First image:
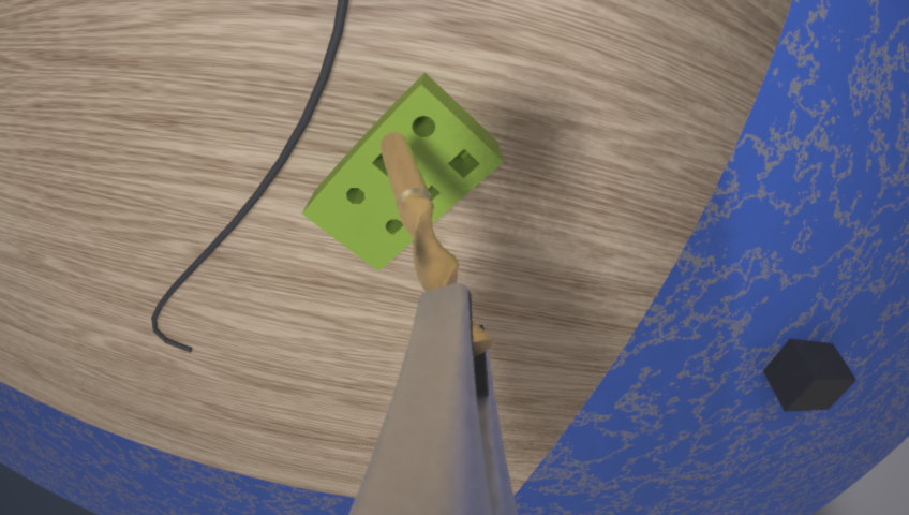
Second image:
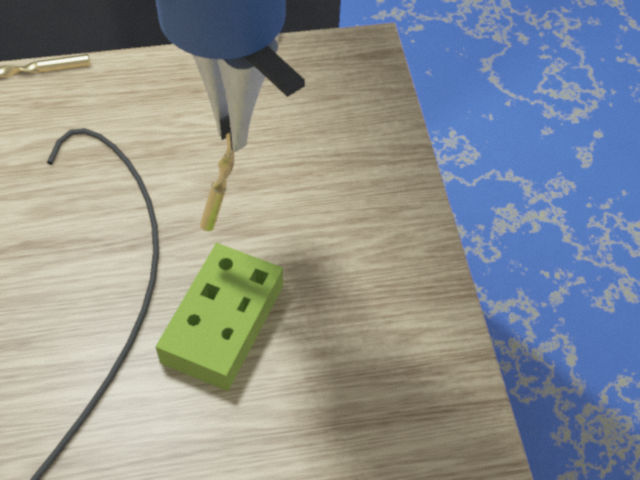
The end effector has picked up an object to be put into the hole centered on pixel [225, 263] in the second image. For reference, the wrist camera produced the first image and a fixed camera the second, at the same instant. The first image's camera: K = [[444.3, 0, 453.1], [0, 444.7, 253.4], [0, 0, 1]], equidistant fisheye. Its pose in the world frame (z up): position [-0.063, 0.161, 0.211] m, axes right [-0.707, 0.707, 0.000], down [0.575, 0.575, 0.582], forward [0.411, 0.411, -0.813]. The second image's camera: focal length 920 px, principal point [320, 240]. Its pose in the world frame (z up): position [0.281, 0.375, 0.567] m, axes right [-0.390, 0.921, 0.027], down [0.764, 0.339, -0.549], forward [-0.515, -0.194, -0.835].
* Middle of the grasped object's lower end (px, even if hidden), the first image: [393, 144]
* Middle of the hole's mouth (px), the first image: [423, 127]
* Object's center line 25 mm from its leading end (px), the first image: [404, 175]
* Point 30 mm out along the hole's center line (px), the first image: [418, 153]
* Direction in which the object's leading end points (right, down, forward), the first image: [-0.25, -0.60, 0.76]
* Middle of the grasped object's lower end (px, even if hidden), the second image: [206, 226]
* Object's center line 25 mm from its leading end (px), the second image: [213, 203]
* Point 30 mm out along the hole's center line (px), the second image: [223, 240]
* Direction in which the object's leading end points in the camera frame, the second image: [-0.27, 0.57, 0.77]
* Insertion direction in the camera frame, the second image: [-0.03, 0.55, 0.84]
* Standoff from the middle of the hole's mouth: 40 mm
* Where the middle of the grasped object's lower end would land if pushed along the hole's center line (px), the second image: [211, 258]
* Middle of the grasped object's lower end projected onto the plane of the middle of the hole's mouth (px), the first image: [404, 110]
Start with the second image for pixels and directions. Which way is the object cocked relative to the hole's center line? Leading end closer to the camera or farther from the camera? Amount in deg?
1° closer
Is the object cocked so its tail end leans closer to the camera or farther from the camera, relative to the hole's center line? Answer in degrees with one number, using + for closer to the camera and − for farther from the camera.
-1
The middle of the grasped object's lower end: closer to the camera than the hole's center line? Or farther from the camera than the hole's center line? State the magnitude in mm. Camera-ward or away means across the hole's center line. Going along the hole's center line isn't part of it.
6 mm farther
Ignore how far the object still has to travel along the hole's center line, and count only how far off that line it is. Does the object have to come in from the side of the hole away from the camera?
Yes
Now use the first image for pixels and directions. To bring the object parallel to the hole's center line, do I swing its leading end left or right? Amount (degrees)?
15° right
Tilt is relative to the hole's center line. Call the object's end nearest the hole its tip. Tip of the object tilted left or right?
Left
